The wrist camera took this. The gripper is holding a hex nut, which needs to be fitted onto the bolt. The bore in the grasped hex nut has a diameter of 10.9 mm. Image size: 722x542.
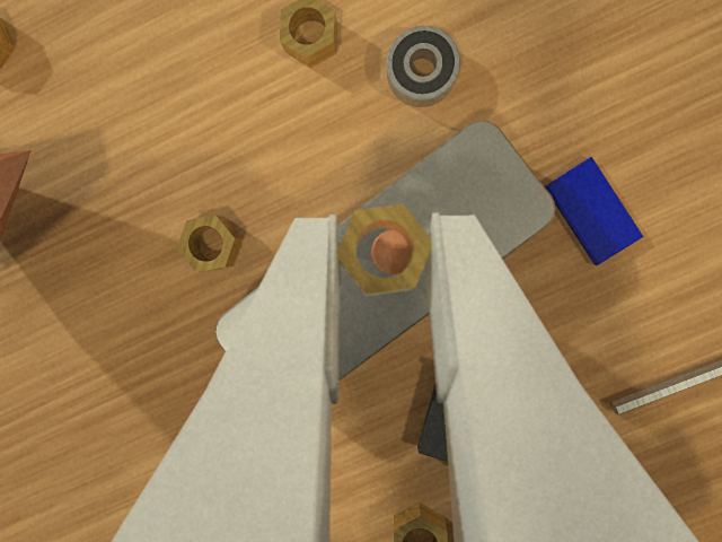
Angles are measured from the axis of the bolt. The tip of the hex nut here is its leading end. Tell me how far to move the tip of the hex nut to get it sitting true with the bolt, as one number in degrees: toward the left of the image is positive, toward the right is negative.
-3.4°
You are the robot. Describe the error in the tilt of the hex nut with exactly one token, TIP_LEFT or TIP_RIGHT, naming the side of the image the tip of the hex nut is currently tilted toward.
TIP_LEFT
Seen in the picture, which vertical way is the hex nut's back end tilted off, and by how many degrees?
Up, 7.0°
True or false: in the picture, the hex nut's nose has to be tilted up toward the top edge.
True
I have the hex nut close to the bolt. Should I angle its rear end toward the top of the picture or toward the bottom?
Bottom
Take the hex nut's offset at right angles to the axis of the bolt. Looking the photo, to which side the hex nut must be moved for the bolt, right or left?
Right
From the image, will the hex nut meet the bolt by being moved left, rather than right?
No
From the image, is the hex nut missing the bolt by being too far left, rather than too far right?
Yes
